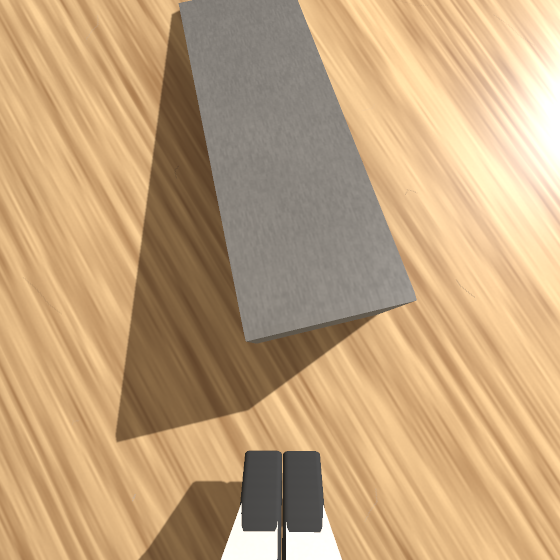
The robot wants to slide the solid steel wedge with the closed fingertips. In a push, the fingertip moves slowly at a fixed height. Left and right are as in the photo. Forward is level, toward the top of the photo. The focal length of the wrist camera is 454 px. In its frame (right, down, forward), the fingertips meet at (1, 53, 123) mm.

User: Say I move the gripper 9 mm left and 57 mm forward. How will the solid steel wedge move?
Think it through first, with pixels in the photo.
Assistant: The push goes from (282, 474) to (250, 266).
In the photo, it goes mostly up.
The center of mass is at (286, 186).
The push's line passes left of the center of mass.
Pushing up, left of the center of mass, turns it clockwise.
Answer: It slides, and turns clockwise by about 10° (seen from above).
